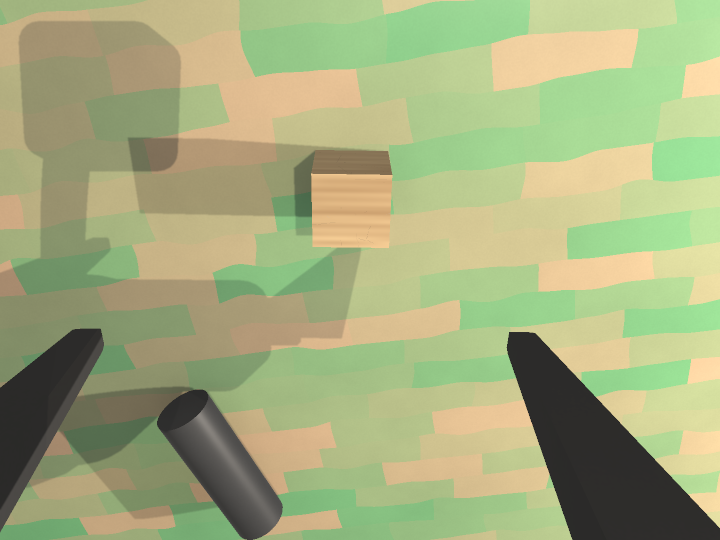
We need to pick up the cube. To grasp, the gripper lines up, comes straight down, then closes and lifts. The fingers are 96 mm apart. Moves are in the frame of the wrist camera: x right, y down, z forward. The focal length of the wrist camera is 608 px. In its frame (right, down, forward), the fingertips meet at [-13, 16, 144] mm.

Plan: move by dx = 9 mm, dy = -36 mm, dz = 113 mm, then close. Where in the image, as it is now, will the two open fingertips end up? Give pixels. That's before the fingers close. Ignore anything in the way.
[236, 222] and [463, 224]

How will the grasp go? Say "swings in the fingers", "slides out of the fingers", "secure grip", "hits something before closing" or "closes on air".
secure grip

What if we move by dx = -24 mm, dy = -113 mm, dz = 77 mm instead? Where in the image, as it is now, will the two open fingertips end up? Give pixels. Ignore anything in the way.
[125, 1] and [389, 5]

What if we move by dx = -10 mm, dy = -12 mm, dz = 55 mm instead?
[142, 282] and [436, 285]

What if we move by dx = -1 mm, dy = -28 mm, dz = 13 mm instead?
[120, 221] and [491, 225]

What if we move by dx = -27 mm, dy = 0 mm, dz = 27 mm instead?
[46, 326] and [388, 328]

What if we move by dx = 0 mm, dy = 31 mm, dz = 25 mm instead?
[141, 440] and [486, 441]

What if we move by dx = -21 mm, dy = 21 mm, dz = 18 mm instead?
[52, 409] and [413, 411]

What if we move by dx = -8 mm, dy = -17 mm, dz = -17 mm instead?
[30, 264] and [491, 268]
